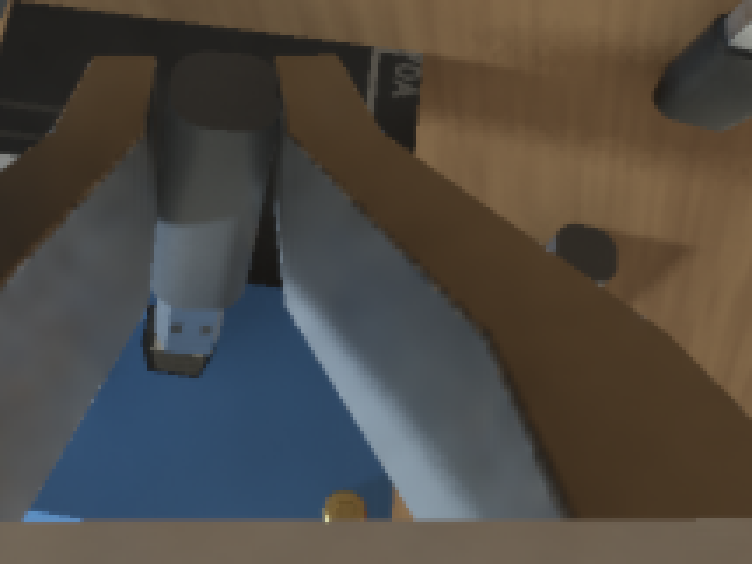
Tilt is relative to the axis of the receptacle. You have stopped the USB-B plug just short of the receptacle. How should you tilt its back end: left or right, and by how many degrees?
Left, 8°

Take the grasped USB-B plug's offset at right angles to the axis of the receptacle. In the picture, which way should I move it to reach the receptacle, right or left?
left

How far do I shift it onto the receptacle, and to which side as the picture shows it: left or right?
1.2 mm to the left

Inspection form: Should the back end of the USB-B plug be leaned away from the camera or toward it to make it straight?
The back end should be leaned 12° toward the camera.

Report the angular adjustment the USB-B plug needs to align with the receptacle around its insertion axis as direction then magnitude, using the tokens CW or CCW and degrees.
CW 9
